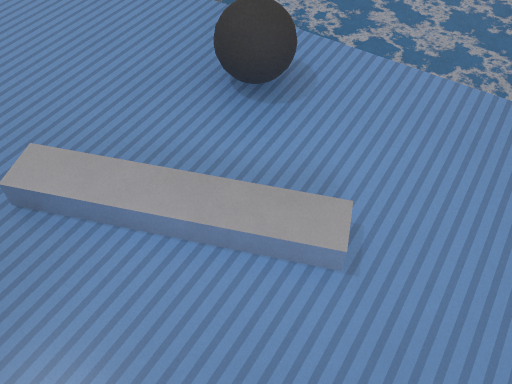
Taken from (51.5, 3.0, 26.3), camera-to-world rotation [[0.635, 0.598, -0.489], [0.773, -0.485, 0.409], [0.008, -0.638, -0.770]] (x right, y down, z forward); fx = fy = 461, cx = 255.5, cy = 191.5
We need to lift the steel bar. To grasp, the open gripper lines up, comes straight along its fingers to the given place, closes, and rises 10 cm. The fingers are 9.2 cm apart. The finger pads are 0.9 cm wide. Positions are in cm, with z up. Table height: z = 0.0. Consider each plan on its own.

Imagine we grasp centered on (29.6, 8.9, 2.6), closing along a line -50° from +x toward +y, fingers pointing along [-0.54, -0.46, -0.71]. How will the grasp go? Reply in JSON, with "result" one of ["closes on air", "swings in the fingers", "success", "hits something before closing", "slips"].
{"result": "closes on air"}

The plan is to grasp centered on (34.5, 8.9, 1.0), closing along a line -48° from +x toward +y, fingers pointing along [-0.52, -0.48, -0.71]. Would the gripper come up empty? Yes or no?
Yes

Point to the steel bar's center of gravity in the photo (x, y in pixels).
(175, 202)
